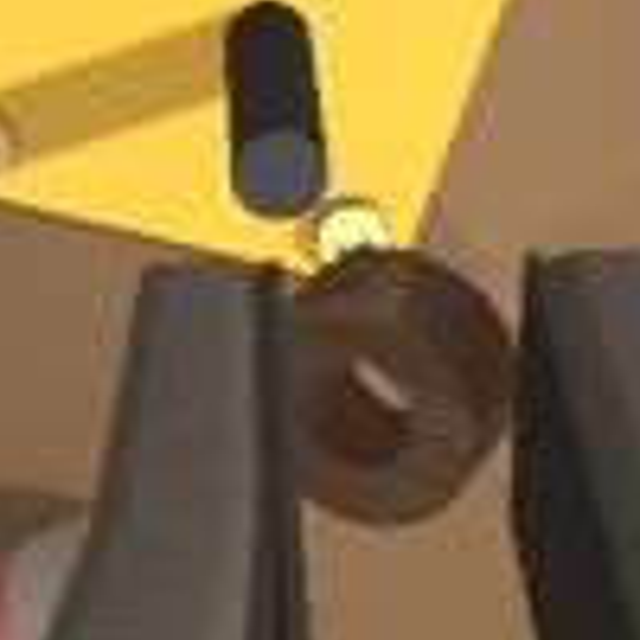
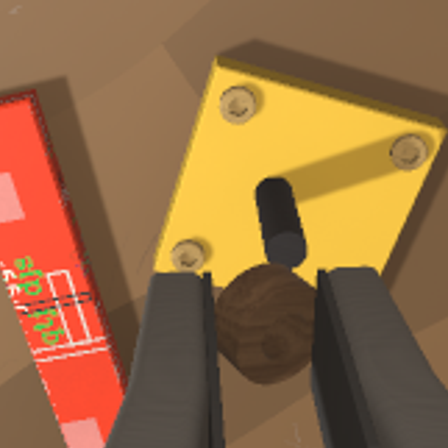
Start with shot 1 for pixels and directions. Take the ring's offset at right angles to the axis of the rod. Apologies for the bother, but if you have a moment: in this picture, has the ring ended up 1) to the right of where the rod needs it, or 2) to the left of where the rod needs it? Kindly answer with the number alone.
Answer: 1

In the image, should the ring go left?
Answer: Yes

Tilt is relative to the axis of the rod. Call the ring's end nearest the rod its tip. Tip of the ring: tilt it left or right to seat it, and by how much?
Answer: Left by 29°

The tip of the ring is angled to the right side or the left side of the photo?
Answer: It is angled to the right side.

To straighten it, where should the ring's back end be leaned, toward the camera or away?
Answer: It should be leaned away from the camera.

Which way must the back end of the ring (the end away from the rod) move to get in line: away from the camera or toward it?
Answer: Away from the camera

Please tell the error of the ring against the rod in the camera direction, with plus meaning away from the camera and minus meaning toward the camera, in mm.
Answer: +3 mm

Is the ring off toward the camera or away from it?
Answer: away

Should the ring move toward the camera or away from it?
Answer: toward
